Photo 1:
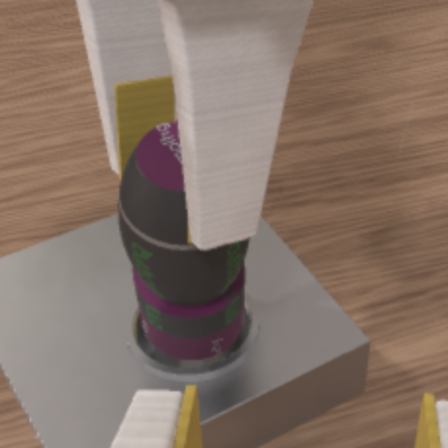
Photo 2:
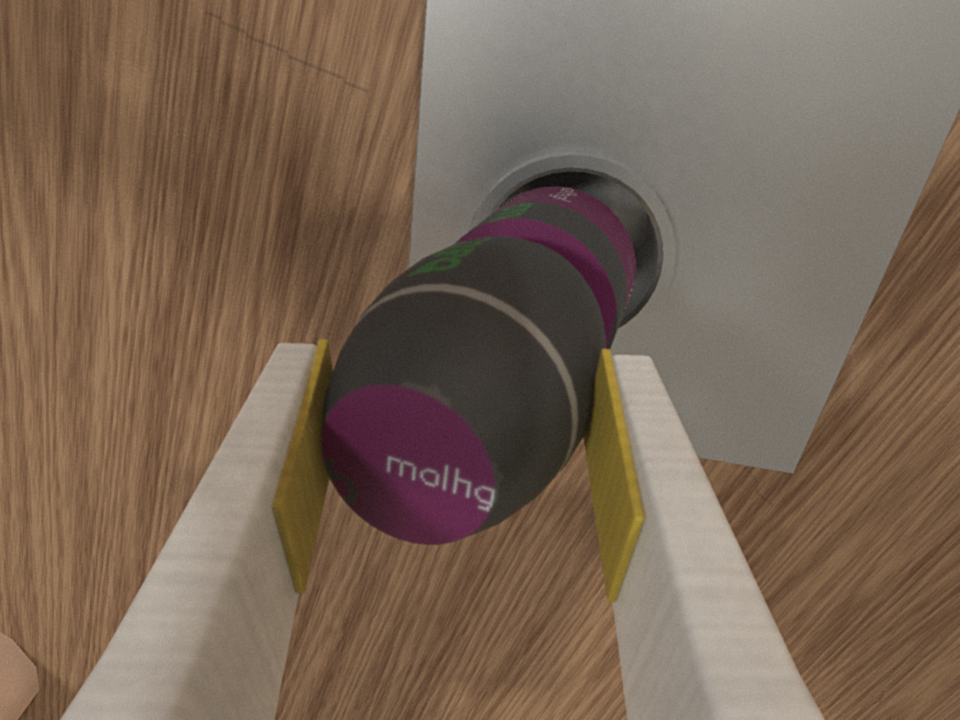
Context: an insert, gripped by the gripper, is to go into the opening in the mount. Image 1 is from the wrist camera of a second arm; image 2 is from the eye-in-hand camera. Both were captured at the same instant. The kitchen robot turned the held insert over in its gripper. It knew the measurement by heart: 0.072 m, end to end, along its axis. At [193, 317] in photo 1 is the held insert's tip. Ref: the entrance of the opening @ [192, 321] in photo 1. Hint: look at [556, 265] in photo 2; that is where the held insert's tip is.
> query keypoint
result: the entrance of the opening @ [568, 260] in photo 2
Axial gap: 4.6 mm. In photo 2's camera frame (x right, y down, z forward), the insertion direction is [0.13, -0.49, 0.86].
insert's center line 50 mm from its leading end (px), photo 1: [185, 216]
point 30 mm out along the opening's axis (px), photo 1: [181, 251]
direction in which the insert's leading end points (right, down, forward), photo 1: [-0.11, 0.40, 0.91]
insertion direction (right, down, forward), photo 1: [-0.03, 0.57, 0.82]
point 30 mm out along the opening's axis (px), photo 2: [566, 327]
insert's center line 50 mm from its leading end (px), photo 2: [473, 376]
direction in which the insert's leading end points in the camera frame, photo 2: [0.32, -0.42, 0.85]
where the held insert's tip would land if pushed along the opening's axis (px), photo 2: [557, 256]
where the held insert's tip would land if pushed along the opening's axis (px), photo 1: [194, 327]

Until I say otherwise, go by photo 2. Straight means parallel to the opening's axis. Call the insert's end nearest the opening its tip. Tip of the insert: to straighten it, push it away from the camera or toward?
Toward

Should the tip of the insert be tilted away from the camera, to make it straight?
No

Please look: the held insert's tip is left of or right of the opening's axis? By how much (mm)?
left, 2.3 mm

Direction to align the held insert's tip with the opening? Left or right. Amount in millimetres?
right, 2.3 mm

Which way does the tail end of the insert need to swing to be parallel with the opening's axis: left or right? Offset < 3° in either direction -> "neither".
right

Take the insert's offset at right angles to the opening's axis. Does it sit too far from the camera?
No.

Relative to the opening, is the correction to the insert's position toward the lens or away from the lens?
Away from the lens

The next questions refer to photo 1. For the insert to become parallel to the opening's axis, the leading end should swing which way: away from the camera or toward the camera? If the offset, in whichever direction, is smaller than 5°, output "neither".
toward

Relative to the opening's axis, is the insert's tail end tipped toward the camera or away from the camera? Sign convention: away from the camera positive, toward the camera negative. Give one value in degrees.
-12

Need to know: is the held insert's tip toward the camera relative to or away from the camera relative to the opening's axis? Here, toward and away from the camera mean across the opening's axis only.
toward
